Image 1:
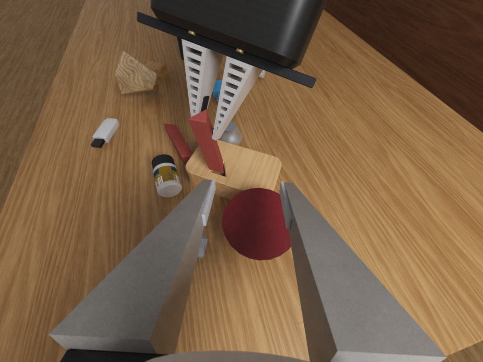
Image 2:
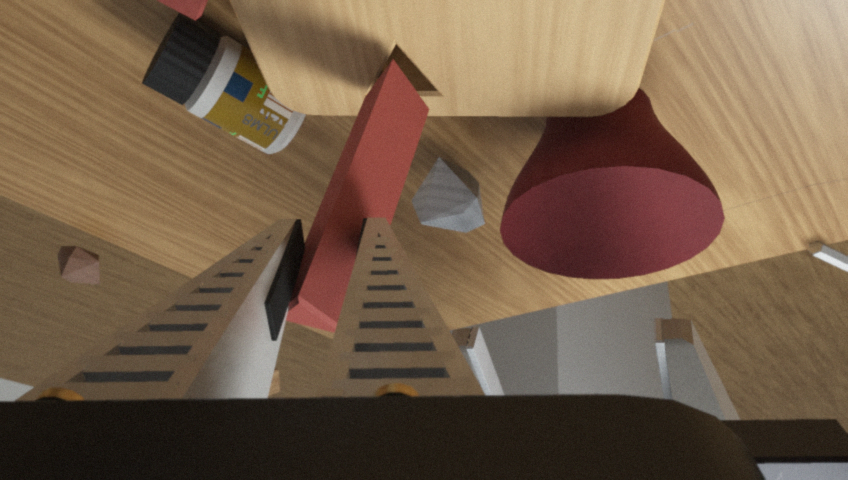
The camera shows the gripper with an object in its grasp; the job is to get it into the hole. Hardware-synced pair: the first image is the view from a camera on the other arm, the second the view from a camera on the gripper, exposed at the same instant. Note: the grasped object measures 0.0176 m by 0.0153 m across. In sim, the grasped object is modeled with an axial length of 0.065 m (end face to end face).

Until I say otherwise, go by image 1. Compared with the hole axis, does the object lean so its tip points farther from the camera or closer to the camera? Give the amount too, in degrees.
Closer, 4°
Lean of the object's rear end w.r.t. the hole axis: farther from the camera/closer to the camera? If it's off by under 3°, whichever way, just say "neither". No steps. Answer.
Farther
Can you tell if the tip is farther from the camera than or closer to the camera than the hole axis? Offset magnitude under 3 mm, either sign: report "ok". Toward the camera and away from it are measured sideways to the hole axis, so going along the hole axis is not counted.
ok
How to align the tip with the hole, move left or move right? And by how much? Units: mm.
Right, 0.8 mm
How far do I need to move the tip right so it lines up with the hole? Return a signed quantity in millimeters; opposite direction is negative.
0.8
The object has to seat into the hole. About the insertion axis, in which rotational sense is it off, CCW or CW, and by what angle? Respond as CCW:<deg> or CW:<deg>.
CW:5
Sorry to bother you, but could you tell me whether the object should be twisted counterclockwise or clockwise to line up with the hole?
Counterclockwise
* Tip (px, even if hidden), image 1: (218, 168)
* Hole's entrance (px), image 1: (219, 169)
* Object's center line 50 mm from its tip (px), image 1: (205, 131)
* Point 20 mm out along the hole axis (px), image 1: (218, 157)
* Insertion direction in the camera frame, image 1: [-0.02, 0.55, 0.83]
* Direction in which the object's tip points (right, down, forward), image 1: [0.14, 0.58, 0.80]
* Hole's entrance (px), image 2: (401, 78)
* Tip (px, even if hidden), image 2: (396, 86)
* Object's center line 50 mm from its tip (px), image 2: (332, 255)
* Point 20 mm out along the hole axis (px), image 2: (391, 138)
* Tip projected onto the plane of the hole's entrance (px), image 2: (397, 79)
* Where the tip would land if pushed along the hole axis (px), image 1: (218, 169)
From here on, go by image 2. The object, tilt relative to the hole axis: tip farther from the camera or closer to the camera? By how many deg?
Closer, 3°
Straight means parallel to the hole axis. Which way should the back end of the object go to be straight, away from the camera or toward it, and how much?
Toward the camera, 3 degrees.
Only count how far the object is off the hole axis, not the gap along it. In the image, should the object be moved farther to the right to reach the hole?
Yes
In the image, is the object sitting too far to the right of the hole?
No
